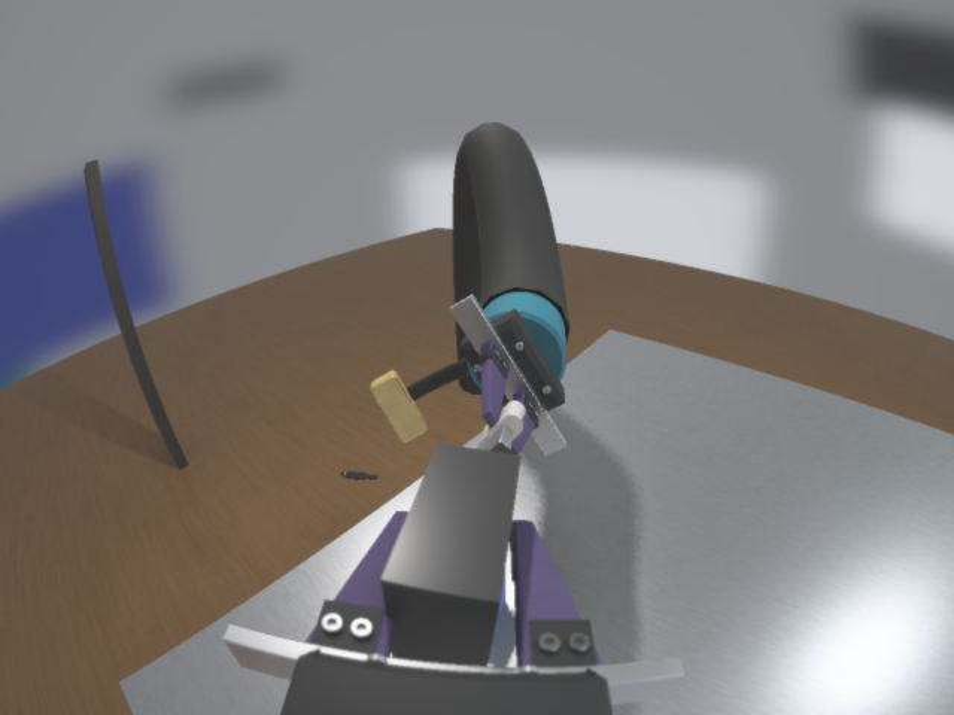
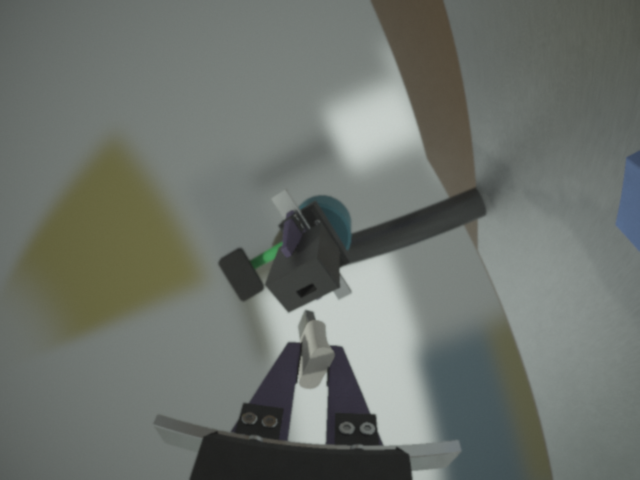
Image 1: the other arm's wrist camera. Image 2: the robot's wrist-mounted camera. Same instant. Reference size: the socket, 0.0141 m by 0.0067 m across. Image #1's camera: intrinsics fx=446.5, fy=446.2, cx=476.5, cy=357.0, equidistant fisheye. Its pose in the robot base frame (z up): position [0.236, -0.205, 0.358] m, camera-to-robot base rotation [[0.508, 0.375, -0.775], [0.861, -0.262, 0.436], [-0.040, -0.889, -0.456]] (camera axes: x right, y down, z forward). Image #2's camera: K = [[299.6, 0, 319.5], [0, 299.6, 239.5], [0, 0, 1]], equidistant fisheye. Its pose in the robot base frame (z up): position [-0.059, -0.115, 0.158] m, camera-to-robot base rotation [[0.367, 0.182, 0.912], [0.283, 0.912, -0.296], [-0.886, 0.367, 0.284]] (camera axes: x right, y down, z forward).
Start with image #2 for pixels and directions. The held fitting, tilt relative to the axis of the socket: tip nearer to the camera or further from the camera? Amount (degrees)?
further, 8 degrees

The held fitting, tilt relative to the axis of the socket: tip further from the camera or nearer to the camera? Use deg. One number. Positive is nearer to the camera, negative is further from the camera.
-8

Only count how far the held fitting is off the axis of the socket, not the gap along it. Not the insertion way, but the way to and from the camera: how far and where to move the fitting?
1.8 mm farther from the camera

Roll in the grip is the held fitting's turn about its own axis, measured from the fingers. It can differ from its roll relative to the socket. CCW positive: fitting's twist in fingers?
-17°

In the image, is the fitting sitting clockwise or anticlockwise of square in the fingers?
clockwise

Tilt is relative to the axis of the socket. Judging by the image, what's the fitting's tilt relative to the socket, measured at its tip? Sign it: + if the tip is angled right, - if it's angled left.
-10°

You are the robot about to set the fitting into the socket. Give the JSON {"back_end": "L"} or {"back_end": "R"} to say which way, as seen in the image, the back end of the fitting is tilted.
{"back_end": "R"}

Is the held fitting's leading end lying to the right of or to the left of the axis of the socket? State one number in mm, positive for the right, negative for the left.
1.8

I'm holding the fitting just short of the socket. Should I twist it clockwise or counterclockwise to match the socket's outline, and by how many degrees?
Clockwise, 36 degrees.

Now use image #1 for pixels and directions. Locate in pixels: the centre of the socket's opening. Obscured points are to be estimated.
[485, 499]

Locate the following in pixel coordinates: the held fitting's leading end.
[495, 454]

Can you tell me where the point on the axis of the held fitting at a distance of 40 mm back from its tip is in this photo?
[503, 425]

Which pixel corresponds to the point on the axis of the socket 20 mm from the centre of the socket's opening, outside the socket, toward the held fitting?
[492, 467]

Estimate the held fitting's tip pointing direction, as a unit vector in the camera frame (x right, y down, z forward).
[-0.14, 0.18, -0.97]

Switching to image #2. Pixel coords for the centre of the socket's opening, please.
[306, 290]

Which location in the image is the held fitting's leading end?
[305, 319]

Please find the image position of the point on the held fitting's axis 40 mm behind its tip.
[314, 362]

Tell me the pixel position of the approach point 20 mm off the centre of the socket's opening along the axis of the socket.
[304, 308]

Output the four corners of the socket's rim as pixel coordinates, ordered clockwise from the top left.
[295, 291], [312, 283], [317, 290], [301, 298]

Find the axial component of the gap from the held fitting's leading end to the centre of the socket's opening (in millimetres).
32.6 mm

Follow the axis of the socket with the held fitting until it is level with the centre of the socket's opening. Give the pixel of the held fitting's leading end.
[309, 289]

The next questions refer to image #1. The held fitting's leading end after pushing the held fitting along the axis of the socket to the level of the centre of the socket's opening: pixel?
[484, 504]
